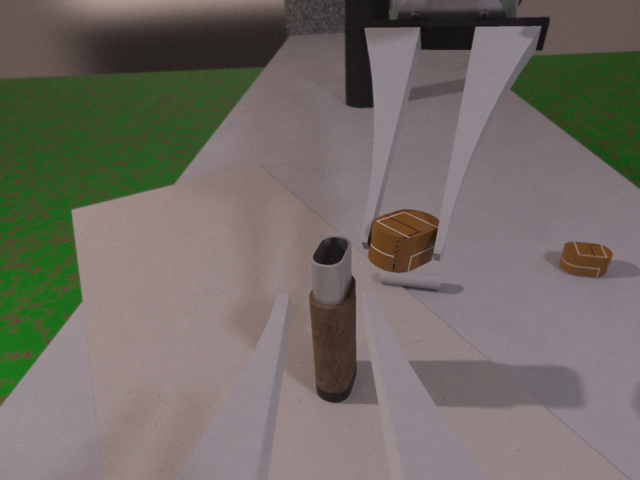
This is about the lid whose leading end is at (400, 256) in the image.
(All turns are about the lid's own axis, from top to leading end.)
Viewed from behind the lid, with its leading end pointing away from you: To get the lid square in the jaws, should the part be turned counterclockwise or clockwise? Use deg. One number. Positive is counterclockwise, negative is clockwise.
28.1
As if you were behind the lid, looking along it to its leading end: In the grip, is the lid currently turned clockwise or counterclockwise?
clockwise
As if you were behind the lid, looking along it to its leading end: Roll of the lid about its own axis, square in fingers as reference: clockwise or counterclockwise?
clockwise
